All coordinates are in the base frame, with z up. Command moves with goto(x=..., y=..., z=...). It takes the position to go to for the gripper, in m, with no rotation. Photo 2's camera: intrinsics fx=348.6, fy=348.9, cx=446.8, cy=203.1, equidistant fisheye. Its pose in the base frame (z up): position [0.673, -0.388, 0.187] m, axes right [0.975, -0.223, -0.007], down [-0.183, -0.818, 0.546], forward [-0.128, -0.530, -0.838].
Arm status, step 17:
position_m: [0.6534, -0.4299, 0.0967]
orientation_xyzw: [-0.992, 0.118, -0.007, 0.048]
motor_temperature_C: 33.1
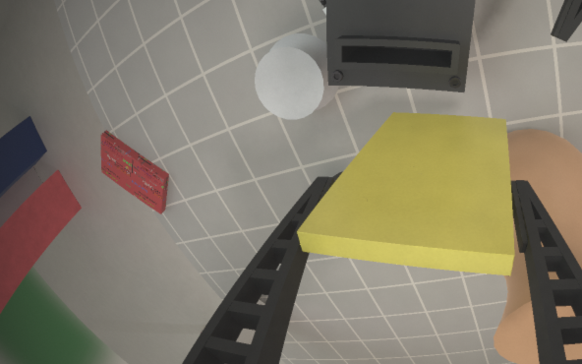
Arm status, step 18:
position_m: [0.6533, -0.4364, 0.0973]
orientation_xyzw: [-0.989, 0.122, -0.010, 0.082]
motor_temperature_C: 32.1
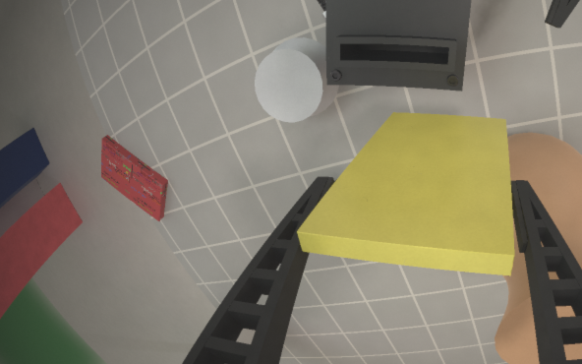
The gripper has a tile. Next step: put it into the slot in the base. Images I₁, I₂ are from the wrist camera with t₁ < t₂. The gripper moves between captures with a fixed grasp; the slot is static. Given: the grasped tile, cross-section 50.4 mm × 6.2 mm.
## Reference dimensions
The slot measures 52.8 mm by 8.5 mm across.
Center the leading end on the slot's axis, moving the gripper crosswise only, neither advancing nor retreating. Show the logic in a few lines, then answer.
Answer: Now at [0.6533, -0.4364, 0.0973]
Move by [-0.0194, 0.0335, 0.0000]
x: 0.6533 - 0.0194 = 0.6339
y: -0.4364 + 0.0335 = -0.4029
z: 0.0973 + 0.0000 = 0.0973
Answer: goto(x=0.6339, y=-0.4029, z=0.0973)

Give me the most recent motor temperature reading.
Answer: 32.1 C
